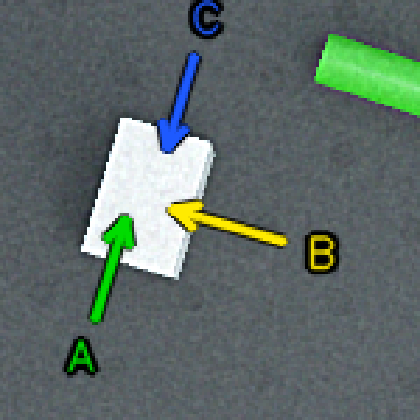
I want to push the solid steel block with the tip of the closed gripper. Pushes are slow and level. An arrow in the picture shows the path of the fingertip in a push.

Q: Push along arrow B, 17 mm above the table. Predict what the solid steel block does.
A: It slides along with almost no turn.
